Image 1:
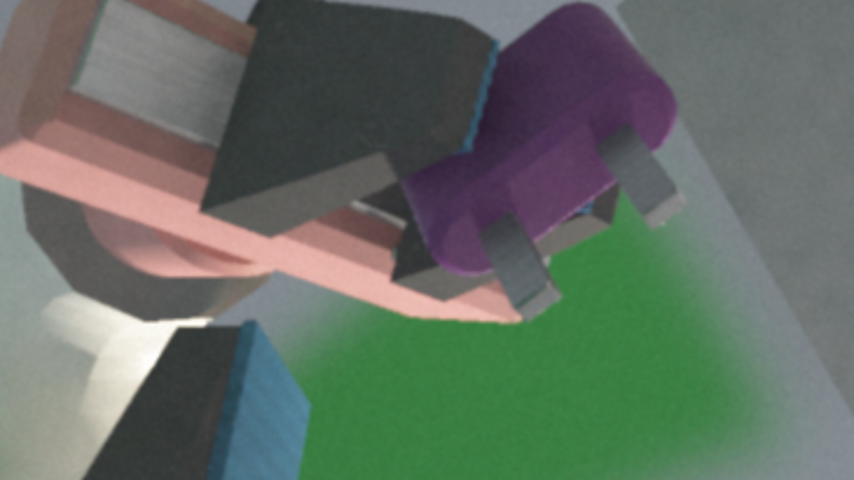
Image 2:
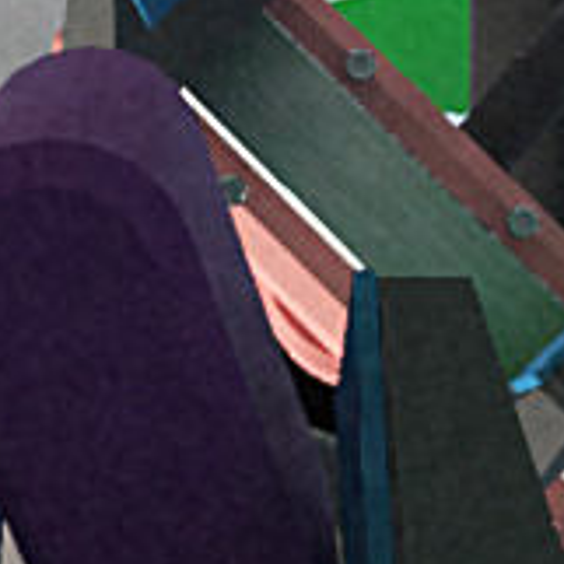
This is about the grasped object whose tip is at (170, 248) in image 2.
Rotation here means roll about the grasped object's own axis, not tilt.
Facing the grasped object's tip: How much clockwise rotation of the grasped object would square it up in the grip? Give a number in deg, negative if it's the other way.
-19
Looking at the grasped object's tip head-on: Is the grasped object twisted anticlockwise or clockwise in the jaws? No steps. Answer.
clockwise
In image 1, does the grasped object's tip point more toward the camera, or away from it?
toward
